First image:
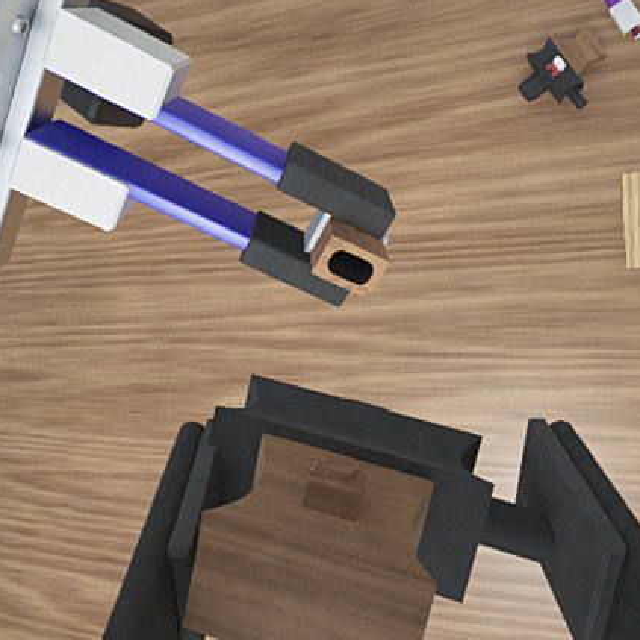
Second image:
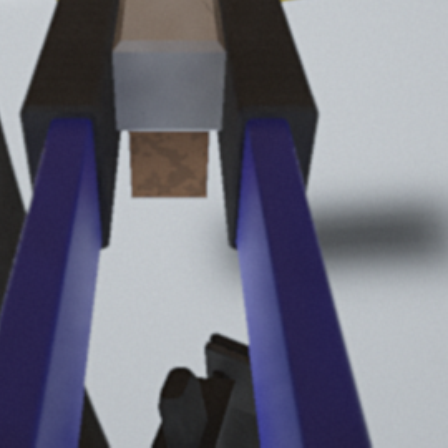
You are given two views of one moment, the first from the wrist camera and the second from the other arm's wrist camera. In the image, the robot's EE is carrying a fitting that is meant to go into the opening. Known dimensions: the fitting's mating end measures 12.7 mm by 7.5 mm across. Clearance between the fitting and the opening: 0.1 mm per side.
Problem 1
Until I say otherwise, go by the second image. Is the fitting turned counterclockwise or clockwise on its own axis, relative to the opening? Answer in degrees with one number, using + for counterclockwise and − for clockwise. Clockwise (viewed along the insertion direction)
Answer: +17

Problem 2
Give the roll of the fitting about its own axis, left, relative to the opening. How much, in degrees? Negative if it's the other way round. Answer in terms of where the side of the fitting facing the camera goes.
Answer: +17

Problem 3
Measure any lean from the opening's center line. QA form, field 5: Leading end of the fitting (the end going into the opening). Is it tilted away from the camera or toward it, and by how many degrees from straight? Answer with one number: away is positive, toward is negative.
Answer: 20°

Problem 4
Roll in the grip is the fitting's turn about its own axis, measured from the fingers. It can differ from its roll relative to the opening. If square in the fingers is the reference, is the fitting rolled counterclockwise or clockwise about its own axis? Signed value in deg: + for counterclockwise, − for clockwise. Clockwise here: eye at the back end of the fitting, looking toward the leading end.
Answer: -12

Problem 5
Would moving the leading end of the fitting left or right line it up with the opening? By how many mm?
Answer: Left, 1.6 mm

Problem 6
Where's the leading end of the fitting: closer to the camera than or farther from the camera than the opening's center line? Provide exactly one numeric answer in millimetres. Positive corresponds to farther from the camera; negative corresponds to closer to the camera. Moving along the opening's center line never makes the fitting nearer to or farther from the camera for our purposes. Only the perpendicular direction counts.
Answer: -3.9

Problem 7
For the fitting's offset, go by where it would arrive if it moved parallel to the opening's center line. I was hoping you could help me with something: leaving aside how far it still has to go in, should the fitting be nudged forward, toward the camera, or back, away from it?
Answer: back

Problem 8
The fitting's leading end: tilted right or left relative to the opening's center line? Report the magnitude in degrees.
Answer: Left, 12°
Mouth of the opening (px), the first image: (350, 267)
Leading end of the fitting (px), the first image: (362, 419)
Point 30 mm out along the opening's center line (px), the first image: (360, 325)
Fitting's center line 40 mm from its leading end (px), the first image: (317, 562)
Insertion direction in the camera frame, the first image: [-0.03, -0.45, 0.89]
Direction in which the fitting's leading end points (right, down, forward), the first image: [0.18, -0.11, 0.98]
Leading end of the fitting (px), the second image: (175, 382)
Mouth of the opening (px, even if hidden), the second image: (169, 160)
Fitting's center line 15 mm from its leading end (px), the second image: (188, 436)
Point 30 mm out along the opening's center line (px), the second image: (169, 269)
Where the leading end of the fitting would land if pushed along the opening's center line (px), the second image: (177, 176)
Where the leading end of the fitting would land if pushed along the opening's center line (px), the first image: (340, 257)

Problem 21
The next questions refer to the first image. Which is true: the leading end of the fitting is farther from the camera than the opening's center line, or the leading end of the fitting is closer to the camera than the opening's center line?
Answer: Closer
